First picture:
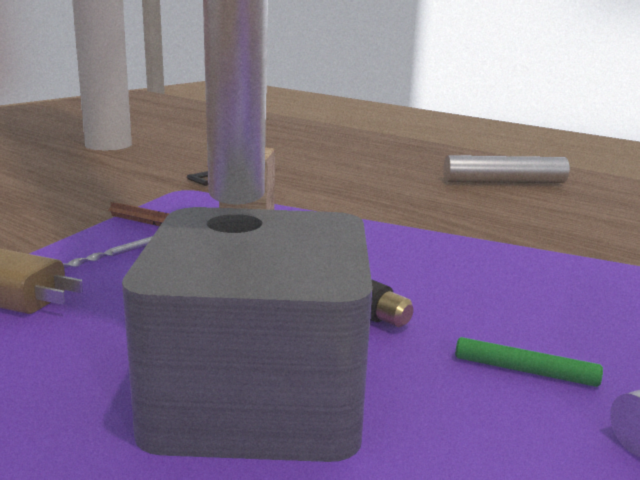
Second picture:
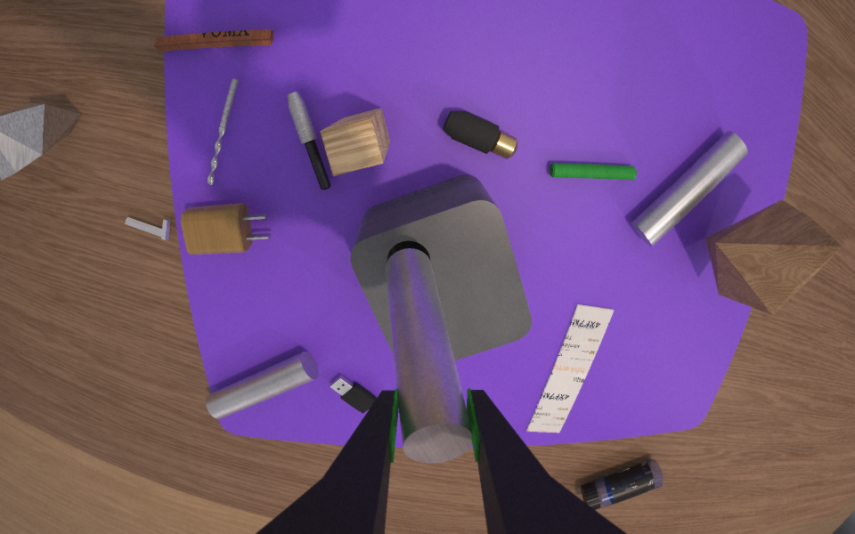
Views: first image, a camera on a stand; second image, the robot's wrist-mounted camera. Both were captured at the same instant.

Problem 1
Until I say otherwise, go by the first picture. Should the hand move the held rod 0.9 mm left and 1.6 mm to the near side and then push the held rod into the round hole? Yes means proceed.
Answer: No. Swing the held rod's back end 10.5° to the far side, pivoting on its leading end. Then make that move, and push it straight in.
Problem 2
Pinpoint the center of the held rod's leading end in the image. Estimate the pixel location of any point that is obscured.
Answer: (236, 191)
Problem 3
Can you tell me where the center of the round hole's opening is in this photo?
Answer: (234, 223)
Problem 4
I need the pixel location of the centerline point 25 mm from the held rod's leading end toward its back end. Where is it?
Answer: (236, 129)
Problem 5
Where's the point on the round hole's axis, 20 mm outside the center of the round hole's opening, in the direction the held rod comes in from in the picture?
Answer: (233, 172)
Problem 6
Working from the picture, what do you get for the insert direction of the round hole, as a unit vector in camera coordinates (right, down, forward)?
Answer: [-0.03, 0.93, 0.36]
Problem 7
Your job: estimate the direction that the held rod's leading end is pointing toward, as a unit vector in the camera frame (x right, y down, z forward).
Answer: [-0.06, 0.85, 0.52]
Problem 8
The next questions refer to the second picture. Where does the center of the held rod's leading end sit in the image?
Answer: (408, 268)
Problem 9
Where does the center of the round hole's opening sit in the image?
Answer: (408, 261)
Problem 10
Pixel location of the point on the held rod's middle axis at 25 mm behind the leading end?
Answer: (414, 301)
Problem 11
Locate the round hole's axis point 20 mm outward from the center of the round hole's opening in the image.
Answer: (408, 278)
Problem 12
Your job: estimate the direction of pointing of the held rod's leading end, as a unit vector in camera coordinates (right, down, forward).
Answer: [-0.12, -0.54, 0.84]
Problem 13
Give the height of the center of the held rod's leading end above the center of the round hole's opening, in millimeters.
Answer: 12.3
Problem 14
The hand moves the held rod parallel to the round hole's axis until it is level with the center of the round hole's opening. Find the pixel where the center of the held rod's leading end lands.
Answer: (408, 257)
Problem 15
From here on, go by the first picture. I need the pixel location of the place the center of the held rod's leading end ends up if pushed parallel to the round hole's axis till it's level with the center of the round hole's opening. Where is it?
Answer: (236, 221)
